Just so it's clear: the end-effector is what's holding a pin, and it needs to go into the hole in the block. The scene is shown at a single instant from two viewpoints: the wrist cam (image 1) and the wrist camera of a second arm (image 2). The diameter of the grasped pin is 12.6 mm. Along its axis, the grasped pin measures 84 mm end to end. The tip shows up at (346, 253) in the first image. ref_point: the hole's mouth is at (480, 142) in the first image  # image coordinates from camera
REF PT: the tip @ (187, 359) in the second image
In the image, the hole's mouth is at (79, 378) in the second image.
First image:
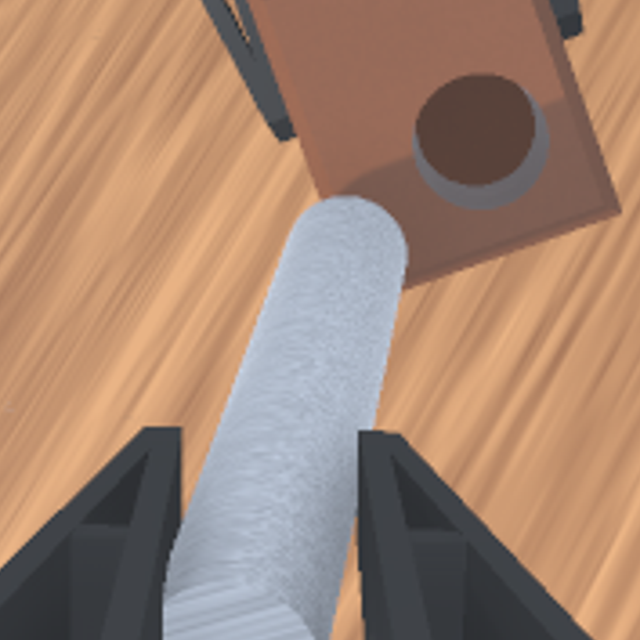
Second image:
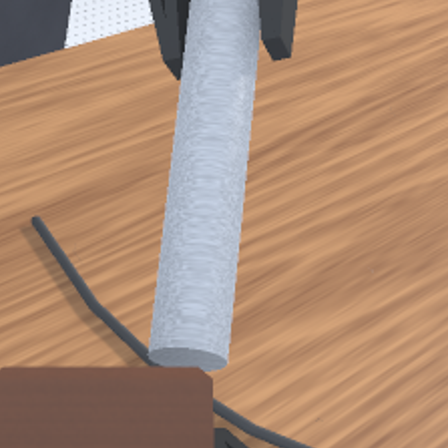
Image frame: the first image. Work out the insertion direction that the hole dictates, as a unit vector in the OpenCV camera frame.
[0.07, -0.13, 0.99]

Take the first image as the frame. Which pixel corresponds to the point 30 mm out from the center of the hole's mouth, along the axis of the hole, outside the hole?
(487, 160)

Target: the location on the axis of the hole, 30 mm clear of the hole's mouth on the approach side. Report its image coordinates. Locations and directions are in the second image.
(79, 185)

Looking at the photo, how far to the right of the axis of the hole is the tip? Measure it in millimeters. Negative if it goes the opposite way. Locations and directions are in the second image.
16.9

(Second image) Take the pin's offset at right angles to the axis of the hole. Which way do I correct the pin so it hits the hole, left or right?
left

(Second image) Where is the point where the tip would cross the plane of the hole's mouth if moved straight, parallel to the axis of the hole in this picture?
(187, 380)

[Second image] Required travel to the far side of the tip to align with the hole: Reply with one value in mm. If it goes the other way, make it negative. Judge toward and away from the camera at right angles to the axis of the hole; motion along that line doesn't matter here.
-6.6

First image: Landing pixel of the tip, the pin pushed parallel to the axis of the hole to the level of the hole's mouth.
(348, 250)

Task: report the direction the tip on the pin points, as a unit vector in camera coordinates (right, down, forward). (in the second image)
[-0.13, 0.95, -0.28]

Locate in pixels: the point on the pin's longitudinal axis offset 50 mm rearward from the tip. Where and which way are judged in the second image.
(218, 80)

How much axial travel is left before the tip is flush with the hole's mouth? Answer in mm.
3.4 mm

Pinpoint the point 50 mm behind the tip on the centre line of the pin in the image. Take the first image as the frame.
(289, 454)

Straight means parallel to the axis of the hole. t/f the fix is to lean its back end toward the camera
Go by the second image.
true
